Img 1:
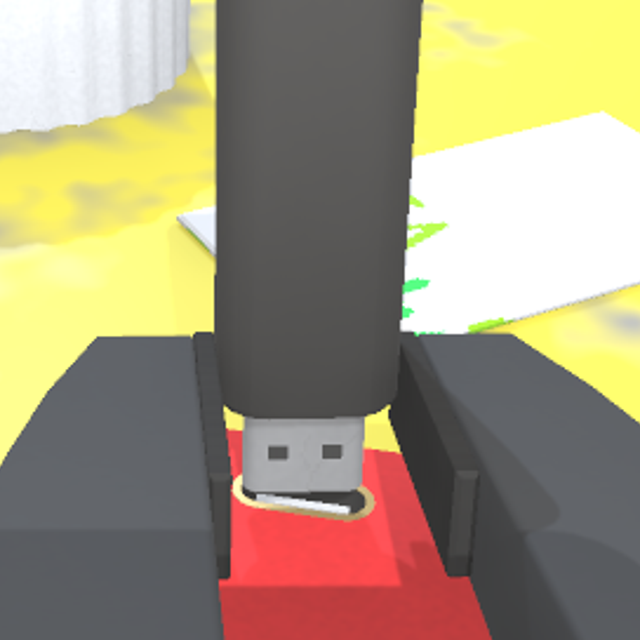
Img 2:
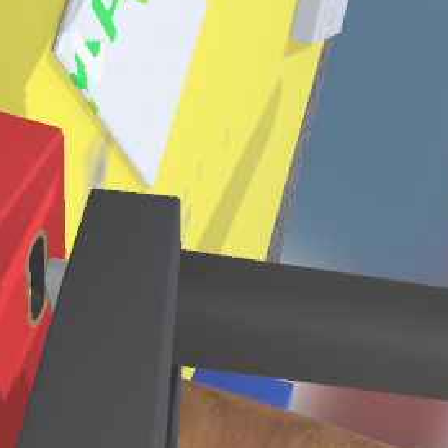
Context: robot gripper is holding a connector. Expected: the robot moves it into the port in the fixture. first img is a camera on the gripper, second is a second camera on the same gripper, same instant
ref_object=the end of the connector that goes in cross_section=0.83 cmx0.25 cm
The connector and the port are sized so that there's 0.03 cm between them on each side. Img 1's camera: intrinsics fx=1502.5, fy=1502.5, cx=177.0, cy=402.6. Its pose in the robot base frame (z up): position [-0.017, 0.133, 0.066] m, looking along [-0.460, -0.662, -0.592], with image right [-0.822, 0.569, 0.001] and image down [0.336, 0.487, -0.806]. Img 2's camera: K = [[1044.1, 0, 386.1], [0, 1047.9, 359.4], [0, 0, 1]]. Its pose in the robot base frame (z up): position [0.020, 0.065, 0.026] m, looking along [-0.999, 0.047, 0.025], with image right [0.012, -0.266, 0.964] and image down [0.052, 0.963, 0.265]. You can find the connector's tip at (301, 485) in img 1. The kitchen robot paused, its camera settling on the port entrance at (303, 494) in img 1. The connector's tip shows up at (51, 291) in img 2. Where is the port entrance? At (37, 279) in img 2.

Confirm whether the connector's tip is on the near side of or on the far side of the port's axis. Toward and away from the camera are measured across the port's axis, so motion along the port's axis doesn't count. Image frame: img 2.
Near side
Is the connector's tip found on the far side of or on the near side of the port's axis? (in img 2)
Near side
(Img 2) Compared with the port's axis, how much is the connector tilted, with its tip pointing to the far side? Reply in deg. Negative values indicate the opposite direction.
-4
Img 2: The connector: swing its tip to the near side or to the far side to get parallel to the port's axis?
Far side
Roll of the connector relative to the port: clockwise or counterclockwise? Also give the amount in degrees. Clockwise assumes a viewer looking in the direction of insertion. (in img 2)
Counterclockwise, 14°
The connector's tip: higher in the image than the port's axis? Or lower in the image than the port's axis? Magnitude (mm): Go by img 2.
Lower, 0.7 mm
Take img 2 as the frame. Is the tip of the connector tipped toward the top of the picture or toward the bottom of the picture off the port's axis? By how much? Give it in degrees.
Down, 8°
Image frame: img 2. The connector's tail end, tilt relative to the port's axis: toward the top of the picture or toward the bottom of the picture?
Up
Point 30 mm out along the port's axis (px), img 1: (329, 101)
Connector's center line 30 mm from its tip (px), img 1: (316, 55)
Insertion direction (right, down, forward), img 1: [0.00, 0.81, 0.59]
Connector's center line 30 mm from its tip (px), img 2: (395, 338)
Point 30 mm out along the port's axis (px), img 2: (371, 371)
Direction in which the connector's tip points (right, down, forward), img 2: [-0.99, -0.13, -0.10]
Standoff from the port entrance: 1.6 mm
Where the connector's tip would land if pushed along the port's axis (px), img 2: (32, 286)
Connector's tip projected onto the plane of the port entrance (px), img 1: (300, 503)
